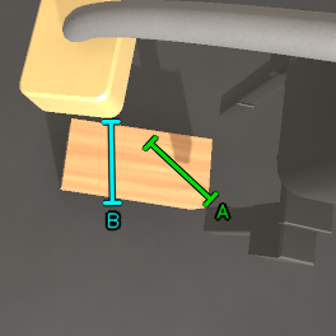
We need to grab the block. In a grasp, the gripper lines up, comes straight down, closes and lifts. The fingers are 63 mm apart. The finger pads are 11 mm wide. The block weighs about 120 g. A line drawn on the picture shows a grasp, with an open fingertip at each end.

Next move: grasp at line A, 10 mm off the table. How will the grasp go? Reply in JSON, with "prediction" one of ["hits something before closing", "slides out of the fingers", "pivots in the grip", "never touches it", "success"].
{"prediction": "hits something before closing"}
